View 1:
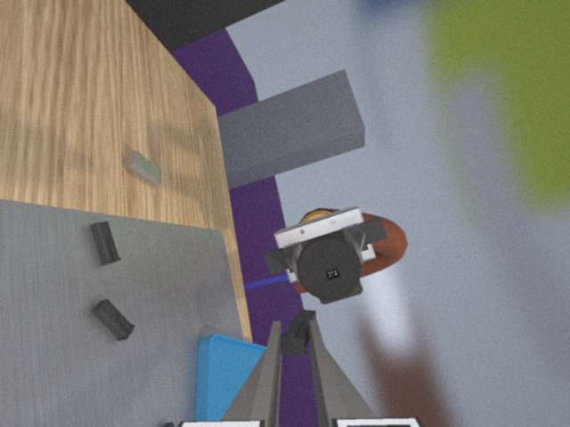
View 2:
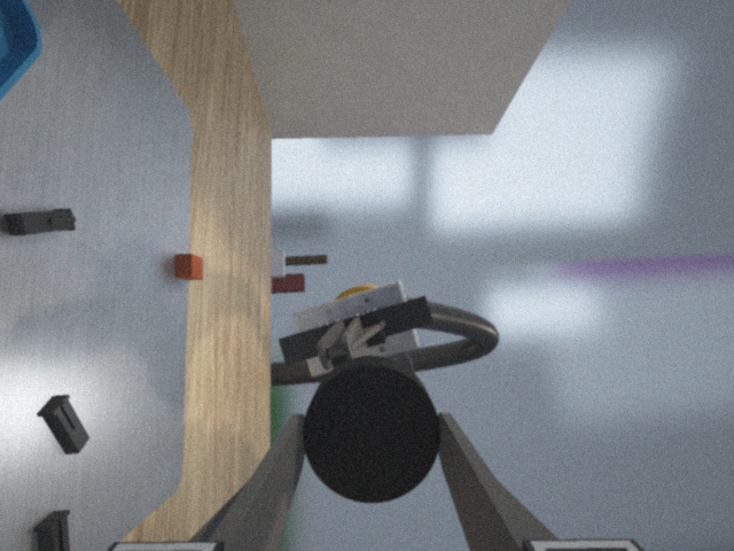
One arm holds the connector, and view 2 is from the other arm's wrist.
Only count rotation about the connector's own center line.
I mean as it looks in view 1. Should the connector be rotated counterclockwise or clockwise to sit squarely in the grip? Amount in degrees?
clockwise, 1°
